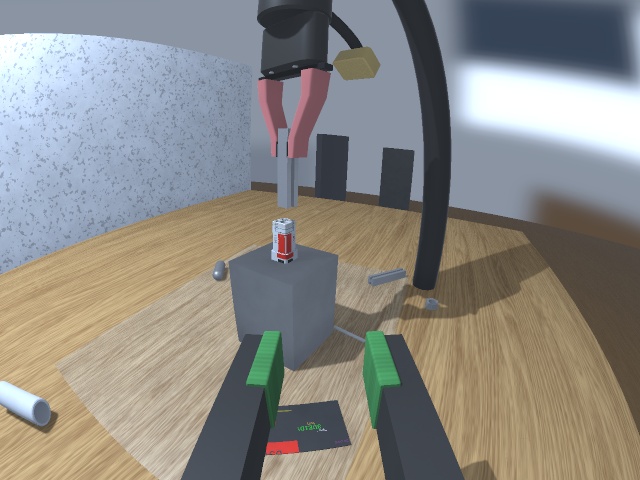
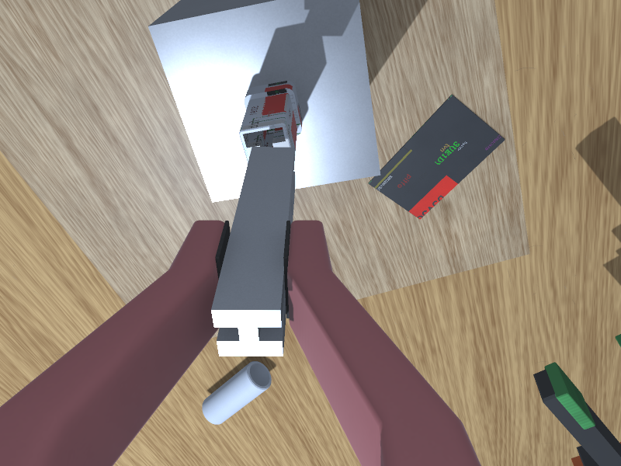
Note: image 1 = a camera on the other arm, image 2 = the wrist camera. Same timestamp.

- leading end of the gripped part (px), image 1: (287, 206)
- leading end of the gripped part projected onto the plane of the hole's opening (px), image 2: (277, 146)
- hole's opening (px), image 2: (267, 148)
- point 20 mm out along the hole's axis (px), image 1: (284, 201)
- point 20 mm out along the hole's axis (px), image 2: (262, 174)

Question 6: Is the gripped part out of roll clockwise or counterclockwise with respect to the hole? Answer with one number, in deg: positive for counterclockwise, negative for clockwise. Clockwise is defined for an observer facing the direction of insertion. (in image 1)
-10.5
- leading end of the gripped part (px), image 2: (274, 165)
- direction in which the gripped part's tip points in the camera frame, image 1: [-0.03, 0.94, 0.34]
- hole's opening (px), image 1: (284, 220)
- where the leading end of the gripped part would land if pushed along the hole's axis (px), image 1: (287, 221)
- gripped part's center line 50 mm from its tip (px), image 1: (288, 156)

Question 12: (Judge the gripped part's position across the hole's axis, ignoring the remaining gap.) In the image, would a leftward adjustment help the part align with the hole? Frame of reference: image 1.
Yes
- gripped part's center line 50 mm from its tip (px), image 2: (260, 256)

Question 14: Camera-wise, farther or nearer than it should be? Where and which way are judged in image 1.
Nearer

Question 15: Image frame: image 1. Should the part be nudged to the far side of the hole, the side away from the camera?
Yes
